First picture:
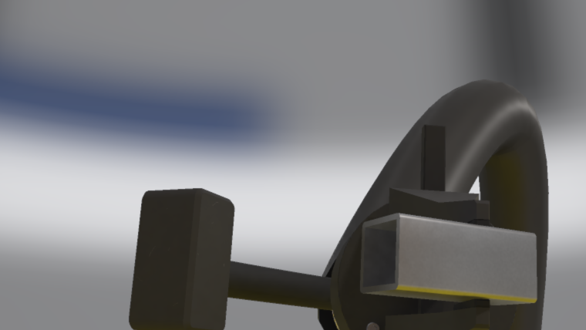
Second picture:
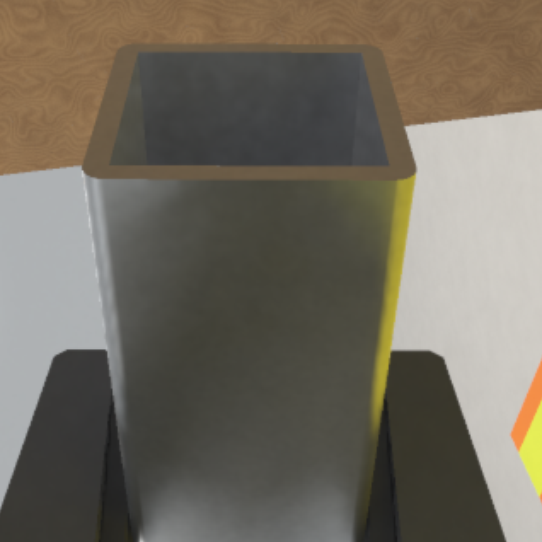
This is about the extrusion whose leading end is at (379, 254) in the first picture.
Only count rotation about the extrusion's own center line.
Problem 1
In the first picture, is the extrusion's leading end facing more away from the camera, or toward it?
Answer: Toward
